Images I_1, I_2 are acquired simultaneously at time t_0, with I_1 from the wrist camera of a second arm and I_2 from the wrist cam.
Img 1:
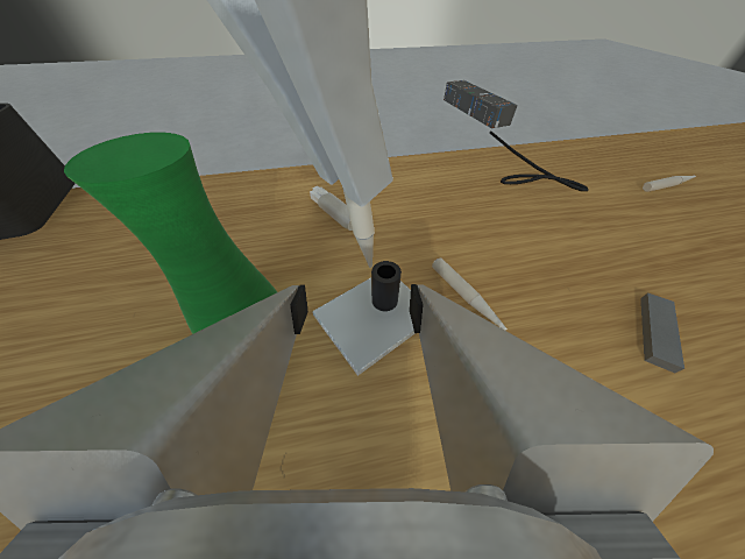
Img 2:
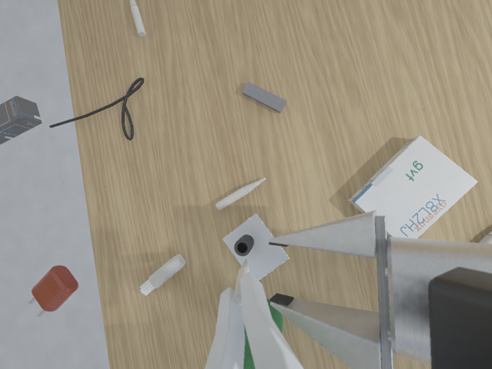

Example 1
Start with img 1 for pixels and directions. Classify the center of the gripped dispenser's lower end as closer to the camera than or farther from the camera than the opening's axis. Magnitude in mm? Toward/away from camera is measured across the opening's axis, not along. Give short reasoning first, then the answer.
Img 1: tip at x=370, y=266, opening at x=386, y=271
Img 2: tip at x=246, y=259, opening at x=242, y=247
Let g be the gap along the axis, d the offset away from img 1's camera, and s the offset to the right in img 1
s ≈ -8.0 mm
In img 1 it looks 2.1 mm out along the axis: 0.67 g + 0.74 d + 0.03 s = 2.1
In img 2 it looks 9.1 mm across the axis (right is positive): -0.8 d - 0.59 s = 9.1
Solving: g = 9.5 mm, d = -5.5 mm
Final answer: 5.5 mm closer
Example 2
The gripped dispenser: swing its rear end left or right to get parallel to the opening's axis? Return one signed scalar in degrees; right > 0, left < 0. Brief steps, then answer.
Tip at x=370, y=266
30 mm back along its center line: x=361, y=220
If it were straight, that would be at x=370, y=214
The difference has a component of 8.0 px left
At about 2.52 px/mm, that's 8.0 / 2.52 = 3.2 mm
Its rear end leans asin(3.2 / 30) = 6° that way, so its tip points right
Final answer: 6
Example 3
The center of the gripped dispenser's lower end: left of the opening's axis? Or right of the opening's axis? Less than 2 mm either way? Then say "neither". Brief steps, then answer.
Tip at x=370, y=266, opening at x=386, y=271
Gap along the axis ≈ 9.3 mm
Pushed straight in, it lands at x=370, y=279
Its miss has a component of 15.5 px left
Scale that way ≈ 1.94 px/mm
Offset = 15.5 / 1.94 = 8.0 mm
Final answer: left
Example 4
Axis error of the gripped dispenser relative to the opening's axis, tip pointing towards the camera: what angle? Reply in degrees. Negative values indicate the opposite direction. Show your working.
Tip at x=370, y=266
30 mm back along its center line: x=361, y=220
If it were straight, that would be at x=370, y=214
The difference has a component of 5.2 px closer to the camera
At about 1.55 px/mm, that's 5.2 / 1.55 = 3.4 mm
Its rear end leans asin(3.4 / 30) = 7° that way, so its tip points farther from the camera
Final answer: -7
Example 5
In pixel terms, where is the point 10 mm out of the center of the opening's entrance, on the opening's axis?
x=387, y=258
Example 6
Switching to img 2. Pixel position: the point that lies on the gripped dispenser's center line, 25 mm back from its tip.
x=244, y=273
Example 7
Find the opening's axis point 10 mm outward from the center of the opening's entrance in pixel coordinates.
x=240, y=250
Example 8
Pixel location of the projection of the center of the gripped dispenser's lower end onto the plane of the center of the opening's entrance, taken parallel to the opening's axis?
x=247, y=257
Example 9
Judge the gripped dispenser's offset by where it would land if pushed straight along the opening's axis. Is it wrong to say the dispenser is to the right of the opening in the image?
No
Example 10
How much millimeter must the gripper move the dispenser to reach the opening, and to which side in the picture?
5.1 mm to the left
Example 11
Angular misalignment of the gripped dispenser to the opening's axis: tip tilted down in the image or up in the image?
up
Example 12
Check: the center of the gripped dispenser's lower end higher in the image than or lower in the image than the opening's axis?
lower
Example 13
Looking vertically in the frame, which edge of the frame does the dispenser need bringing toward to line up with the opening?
The top edge
